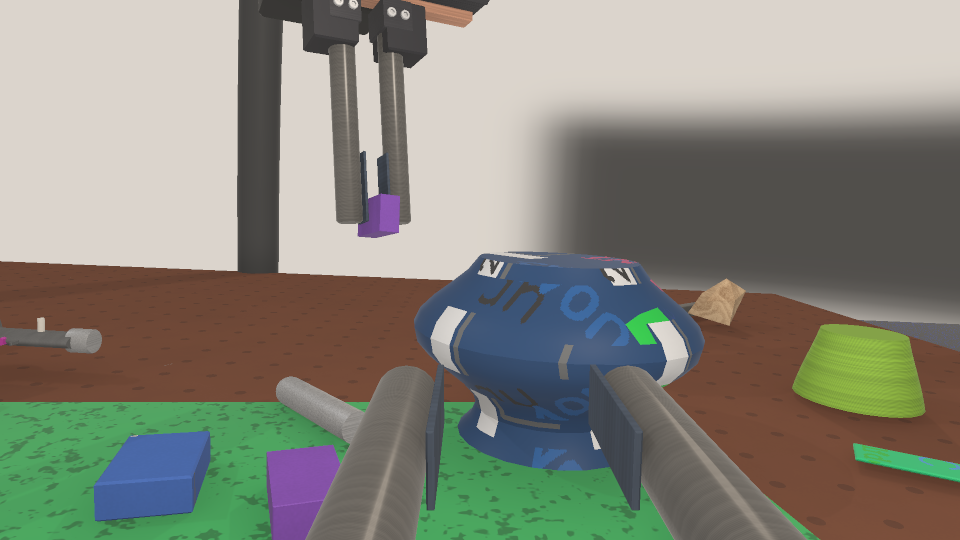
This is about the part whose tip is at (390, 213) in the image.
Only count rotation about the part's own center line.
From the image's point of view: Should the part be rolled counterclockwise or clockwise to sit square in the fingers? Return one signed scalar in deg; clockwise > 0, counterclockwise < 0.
-4
